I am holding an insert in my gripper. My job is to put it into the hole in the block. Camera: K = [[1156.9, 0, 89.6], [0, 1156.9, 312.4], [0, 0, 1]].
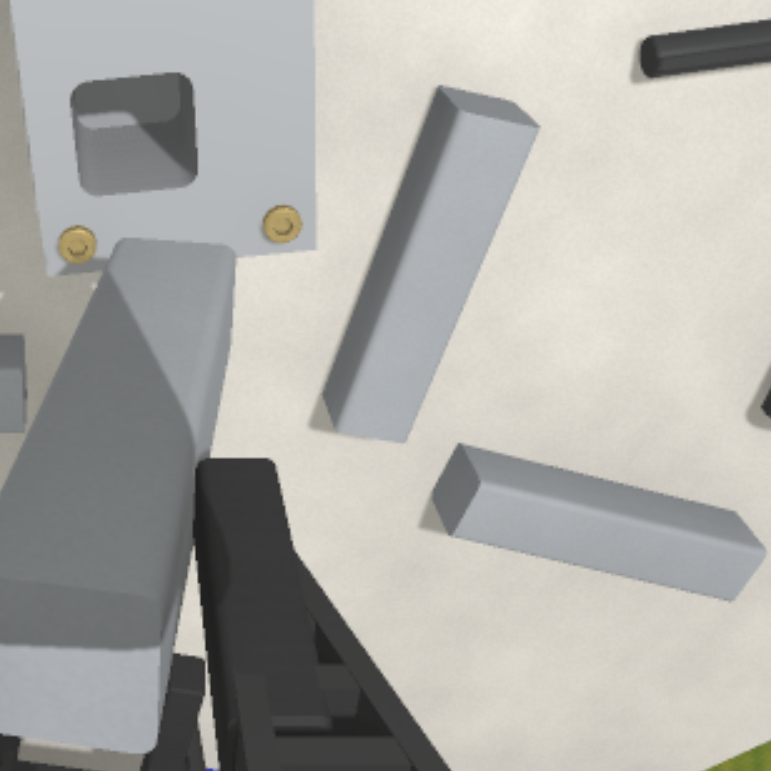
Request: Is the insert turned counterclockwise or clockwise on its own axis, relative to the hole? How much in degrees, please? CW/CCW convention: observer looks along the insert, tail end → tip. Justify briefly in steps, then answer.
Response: Across its tip, its midline runs from (114, 292) to (233, 301)
Matched to the hole, that would run from (114, 297) to (233, 296)
So it's rolled about 6° clockwise
Answer: 6 deg clockwise
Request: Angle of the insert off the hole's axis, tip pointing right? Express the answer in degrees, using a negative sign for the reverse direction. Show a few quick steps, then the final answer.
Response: Tip at (173, 296)
50 mm back along its center line: (107, 509)
If it were straight, that would be at (216, 538)
The difference has a component of 102.8 px left
At about 10.36 px/mm, that's 102.8 / 10.36 = 9.9 mm
Its tail end leans asin(9.9 / 50) = 11° that way, so its tip points right
Answer: +11
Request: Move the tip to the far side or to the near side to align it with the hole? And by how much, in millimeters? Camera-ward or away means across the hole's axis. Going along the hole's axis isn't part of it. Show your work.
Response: Tip at (173, 296), hole at (135, 135)
Gap along the axis ≈ 29.4 mm
Pushed straight in, it lands at (157, 209)
Its miss has a component of 76.5 px to the far side
Scale that way ≈ 6.04 px/mm
Offset = 76.5 / 6.04 = 12.7 mm
Answer: 12.7 mm to the near side
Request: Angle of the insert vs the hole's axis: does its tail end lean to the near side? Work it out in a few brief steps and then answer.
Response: Tip at (173, 296)
50 mm back along its center line: (107, 509)
If it were straight, that would be at (216, 538)
The difference has a component of 37.7 px to the near side
At about 8.18 px/mm, that's 37.7 / 8.18 = 4.6 mm
Its tail end leans asin(4.6 / 50) = 5° that way, so its tip points to the far side
Answer: Yes
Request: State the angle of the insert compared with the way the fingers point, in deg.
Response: 12
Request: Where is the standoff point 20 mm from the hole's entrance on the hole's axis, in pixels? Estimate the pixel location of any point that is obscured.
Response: (143, 186)
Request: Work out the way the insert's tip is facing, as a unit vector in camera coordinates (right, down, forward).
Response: [0.19, -0.42, 0.89]
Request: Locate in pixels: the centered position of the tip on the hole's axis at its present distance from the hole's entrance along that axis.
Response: (147, 213)
